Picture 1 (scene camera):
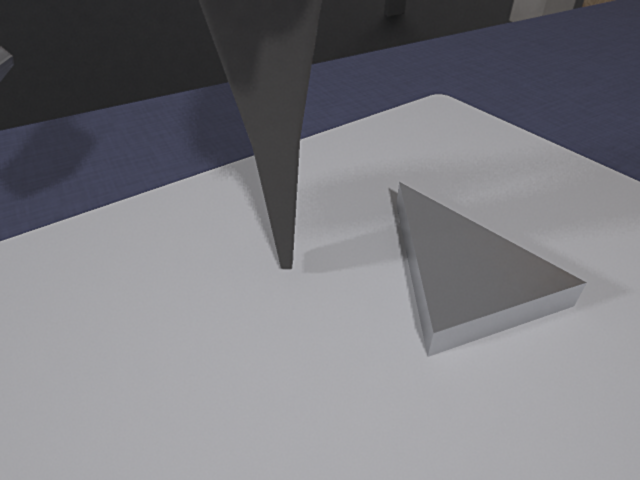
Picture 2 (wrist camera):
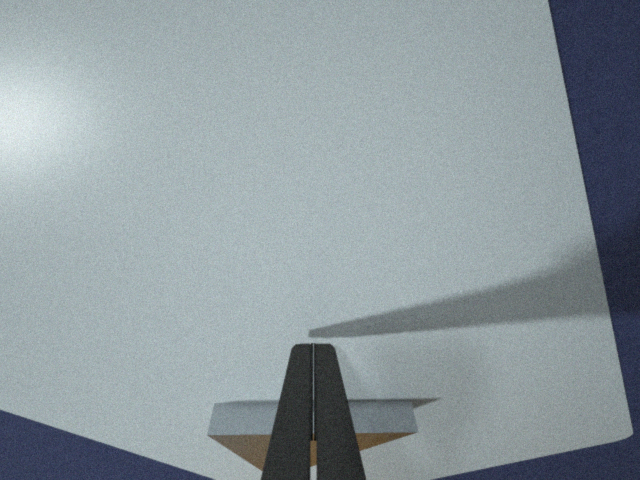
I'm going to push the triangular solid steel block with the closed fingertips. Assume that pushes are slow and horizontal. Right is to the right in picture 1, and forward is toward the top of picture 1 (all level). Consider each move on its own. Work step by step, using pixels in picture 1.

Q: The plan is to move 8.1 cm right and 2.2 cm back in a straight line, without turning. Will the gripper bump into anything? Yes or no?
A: Path of the gripper's tip: (287, 259) to (510, 302)
Height above the table: 0.4 cm to 0.4 cm
After 4.8 cm, a finger hits the triangular solid steel block at (419, 267).
Answer: Yes

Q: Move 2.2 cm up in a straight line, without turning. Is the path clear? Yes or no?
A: Path of the gripper's tip: (287, 259) to (284, 214)
Height above the table: 0.4 cm to 2.6 cm
Nothing is in the way.
Answer: Yes
